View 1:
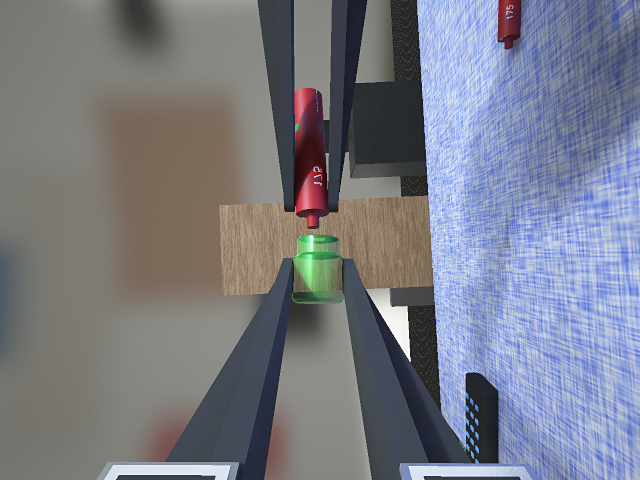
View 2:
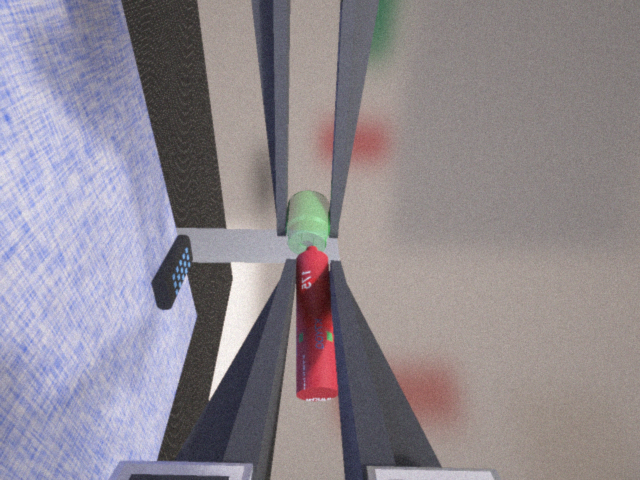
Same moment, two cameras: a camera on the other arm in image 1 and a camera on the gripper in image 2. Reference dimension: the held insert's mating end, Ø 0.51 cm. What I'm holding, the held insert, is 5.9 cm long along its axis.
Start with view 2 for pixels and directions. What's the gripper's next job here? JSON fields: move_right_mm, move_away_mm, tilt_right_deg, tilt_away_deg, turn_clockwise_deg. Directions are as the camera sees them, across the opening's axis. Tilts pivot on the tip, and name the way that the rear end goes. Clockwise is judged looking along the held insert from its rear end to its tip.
{"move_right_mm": -2.1, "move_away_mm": 2.3, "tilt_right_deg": -3, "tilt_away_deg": 1, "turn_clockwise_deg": 0}
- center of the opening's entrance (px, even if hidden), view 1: (318, 239)
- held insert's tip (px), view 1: (313, 227)
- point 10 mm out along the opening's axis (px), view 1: (318, 215)
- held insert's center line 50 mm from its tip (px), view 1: (307, 115)
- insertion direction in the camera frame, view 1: [-0.01, 0.97, -0.23]
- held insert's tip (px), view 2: (311, 249)
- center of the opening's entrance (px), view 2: (306, 244)
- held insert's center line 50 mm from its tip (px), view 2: (316, 366)
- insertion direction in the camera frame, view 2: [0.01, -0.76, 0.65]
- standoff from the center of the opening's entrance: 4.3 mm
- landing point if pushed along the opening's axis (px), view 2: (311, 241)
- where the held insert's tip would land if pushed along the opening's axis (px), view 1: (313, 238)

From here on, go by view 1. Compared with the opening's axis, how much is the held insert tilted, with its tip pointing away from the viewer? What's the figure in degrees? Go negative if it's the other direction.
0

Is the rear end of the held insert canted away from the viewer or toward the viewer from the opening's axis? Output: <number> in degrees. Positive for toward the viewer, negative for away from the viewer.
0
